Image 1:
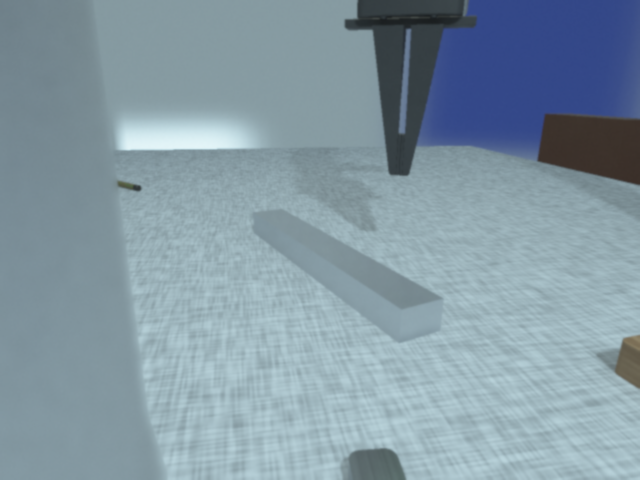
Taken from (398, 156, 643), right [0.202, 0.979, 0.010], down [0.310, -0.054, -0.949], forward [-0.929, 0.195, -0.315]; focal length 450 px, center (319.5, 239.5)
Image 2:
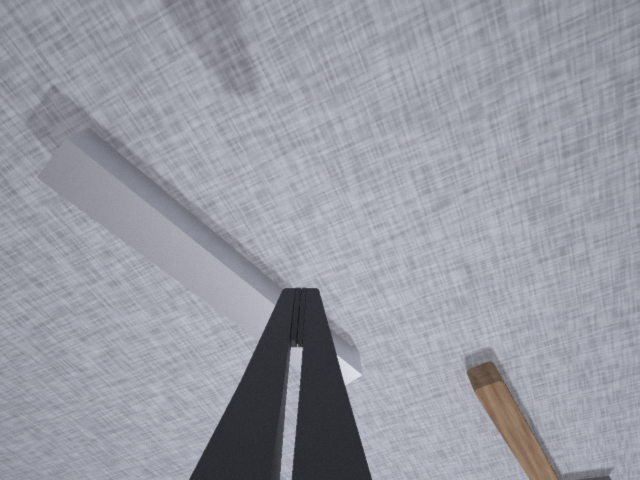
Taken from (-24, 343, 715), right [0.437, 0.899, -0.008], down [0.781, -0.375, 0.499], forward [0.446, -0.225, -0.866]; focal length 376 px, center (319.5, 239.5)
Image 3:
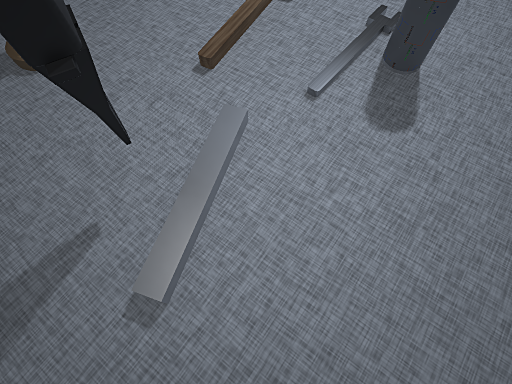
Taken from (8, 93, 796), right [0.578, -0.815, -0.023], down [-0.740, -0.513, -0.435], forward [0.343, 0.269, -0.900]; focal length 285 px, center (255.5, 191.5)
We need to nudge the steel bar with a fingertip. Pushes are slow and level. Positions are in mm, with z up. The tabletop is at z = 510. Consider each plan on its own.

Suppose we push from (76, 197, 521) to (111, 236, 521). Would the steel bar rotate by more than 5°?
Yes.

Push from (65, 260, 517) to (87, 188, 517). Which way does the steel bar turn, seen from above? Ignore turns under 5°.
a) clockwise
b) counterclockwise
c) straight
b

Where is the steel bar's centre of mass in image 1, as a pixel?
(323, 257)

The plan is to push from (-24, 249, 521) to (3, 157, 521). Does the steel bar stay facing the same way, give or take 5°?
No.

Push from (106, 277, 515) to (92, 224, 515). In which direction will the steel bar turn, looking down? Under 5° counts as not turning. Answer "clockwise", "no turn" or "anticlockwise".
clockwise

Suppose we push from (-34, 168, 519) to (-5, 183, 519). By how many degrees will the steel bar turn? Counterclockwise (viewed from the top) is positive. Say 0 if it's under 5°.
0

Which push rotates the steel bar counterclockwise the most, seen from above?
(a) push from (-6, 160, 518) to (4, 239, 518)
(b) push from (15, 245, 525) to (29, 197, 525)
(b)
